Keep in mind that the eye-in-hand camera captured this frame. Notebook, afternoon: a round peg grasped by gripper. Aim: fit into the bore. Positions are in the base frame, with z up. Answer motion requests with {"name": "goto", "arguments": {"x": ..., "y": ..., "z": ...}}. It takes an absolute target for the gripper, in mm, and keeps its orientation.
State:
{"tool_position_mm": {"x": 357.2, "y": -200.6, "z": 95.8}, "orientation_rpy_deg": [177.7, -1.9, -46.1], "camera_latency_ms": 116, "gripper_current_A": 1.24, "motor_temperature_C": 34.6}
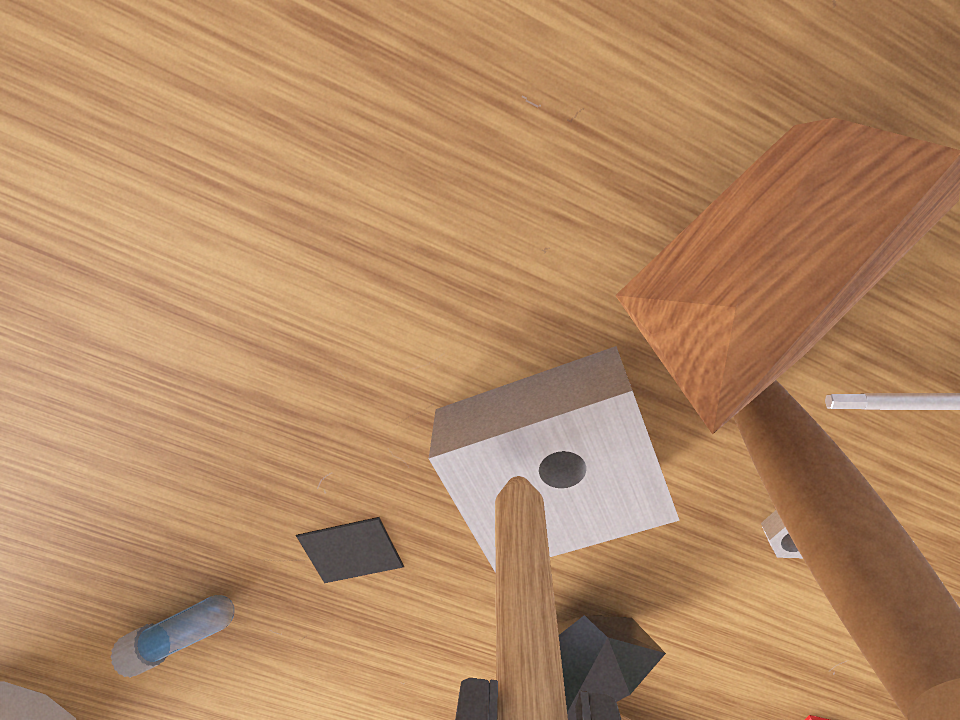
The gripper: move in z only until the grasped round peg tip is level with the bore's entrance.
{"name": "goto", "arguments": {"x": 357.2, "y": -200.6, "z": 88.9}}
